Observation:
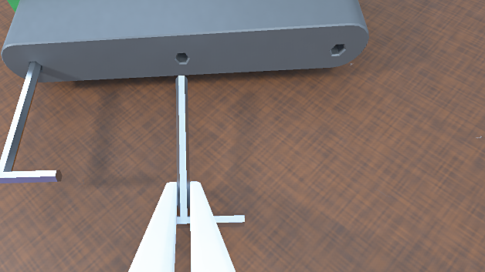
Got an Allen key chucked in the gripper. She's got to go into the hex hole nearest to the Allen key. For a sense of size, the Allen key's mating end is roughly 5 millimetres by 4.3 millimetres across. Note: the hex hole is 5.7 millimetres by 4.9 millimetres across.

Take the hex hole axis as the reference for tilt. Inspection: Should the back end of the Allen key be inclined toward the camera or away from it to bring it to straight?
The back end should be inclined 6.0° toward the camera.

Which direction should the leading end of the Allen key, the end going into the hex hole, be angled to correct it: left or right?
right

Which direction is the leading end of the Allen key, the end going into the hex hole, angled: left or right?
left

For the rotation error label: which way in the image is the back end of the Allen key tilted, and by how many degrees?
Right, 2.2°
